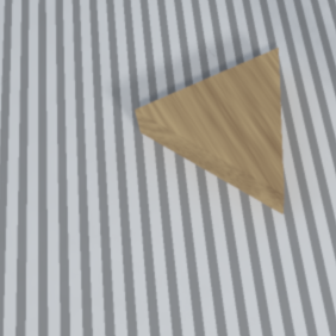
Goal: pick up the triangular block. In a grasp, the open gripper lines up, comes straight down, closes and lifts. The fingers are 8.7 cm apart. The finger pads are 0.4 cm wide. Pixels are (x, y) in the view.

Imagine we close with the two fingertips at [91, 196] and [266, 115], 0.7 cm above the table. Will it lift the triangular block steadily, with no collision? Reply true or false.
false
